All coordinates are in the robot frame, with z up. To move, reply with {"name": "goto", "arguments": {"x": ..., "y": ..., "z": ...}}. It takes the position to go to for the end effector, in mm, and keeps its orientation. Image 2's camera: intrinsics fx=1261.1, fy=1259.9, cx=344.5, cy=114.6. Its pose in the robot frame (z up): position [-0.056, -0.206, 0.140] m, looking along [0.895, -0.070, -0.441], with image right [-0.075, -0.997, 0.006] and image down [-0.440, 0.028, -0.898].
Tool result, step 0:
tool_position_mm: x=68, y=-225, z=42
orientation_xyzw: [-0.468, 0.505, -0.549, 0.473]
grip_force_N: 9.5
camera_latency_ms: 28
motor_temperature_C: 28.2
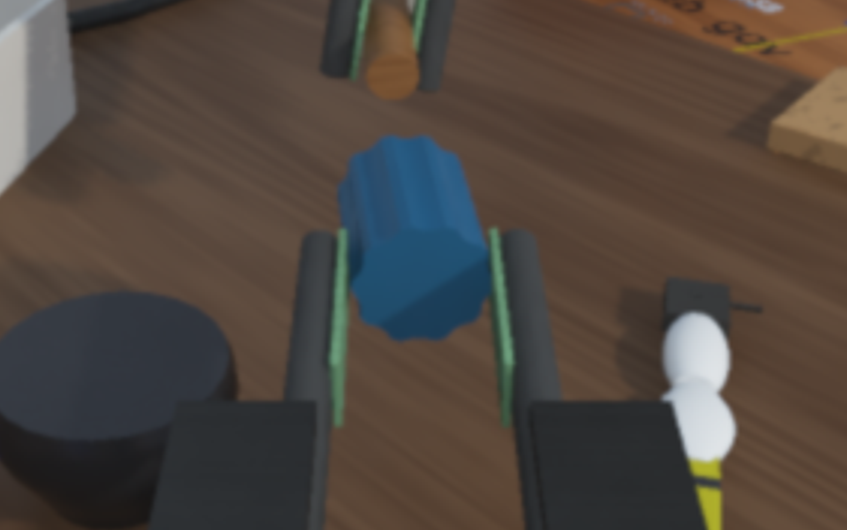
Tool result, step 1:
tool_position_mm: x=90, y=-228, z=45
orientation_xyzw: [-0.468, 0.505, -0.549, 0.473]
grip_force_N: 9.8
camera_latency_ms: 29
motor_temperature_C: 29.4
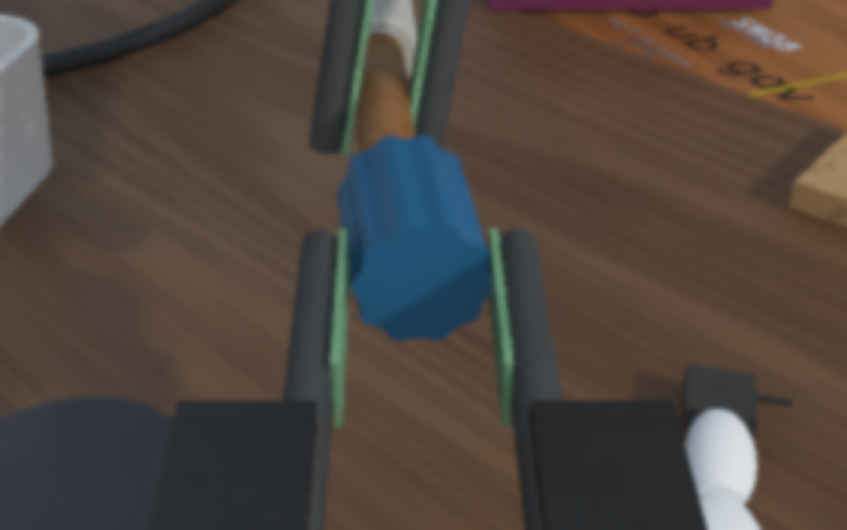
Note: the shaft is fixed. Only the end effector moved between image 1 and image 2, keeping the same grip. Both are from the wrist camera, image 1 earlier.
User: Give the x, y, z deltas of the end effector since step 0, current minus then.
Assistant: x=22, y=-3, z=3
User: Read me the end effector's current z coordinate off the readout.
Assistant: 45
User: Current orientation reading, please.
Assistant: [-0.468, 0.505, -0.549, 0.473]
